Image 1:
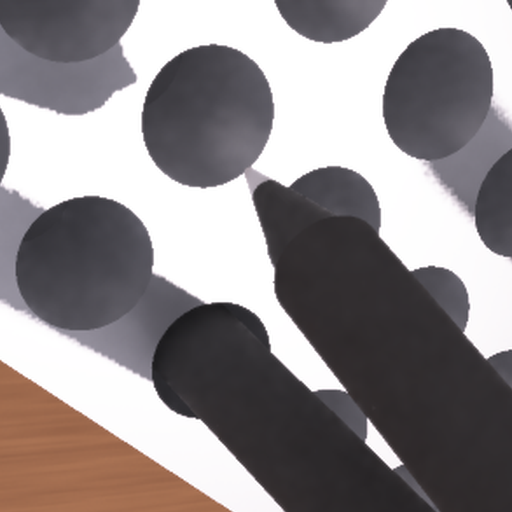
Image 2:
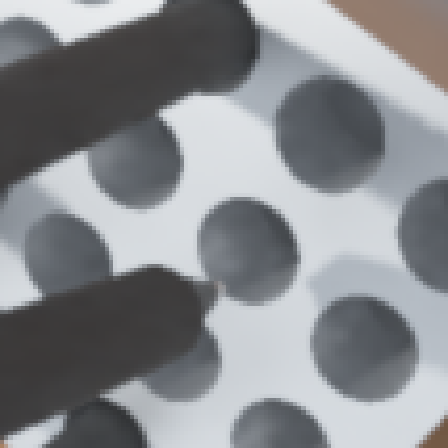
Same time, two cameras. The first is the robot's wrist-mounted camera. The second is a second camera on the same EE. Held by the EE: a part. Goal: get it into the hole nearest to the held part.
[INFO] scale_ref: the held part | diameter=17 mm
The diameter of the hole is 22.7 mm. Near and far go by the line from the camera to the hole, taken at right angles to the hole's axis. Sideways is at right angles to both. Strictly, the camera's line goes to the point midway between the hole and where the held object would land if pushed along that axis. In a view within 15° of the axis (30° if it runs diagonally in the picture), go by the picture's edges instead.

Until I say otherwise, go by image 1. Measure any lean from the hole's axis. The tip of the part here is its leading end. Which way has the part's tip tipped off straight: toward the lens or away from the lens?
Toward the lens, by 6°.
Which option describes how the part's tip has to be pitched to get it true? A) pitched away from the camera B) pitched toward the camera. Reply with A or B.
A
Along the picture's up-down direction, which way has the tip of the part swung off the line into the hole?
Upward
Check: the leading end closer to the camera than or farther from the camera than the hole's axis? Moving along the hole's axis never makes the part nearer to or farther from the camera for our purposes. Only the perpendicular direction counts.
Closer
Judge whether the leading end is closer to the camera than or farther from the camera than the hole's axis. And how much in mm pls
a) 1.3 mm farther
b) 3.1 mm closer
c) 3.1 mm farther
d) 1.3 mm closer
b
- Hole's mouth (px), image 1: (209, 118)
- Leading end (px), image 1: (249, 172)
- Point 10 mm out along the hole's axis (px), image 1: (238, 141)
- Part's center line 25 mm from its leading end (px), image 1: (328, 269)
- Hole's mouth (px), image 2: (247, 251)
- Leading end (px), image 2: (221, 288)
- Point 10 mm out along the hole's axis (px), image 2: (227, 268)
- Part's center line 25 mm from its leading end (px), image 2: (157, 314)
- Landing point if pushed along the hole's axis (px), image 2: (265, 251)
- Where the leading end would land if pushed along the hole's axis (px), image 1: (186, 119)
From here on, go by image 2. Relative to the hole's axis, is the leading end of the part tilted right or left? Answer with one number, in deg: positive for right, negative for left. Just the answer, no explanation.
2
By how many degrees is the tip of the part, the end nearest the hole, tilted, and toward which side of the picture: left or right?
2° to the right
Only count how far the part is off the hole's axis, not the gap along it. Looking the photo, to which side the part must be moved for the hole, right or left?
Left
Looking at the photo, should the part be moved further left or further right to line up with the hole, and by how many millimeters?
Further left, 3.8 mm
